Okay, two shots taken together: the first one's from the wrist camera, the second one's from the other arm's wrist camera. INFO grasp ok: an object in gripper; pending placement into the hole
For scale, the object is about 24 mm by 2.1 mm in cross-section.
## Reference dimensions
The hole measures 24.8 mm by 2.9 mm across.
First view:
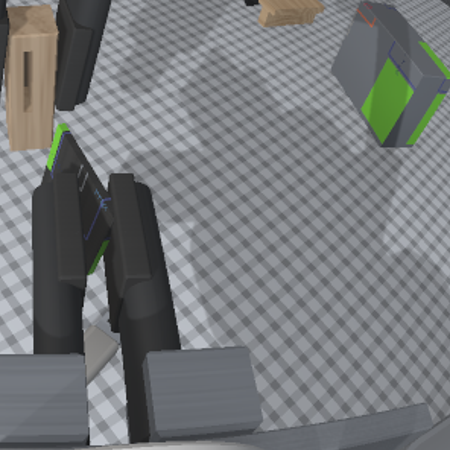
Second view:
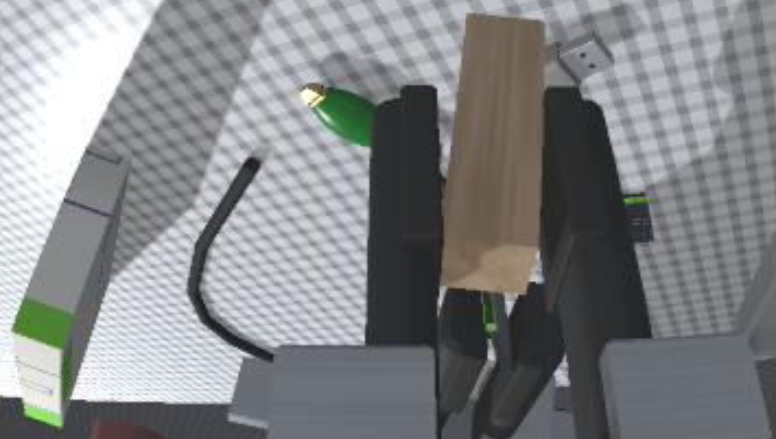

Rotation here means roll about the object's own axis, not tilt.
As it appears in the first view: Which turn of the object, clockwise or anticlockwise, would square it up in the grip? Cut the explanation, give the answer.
anticlockwise

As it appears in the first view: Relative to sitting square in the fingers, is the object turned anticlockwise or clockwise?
clockwise
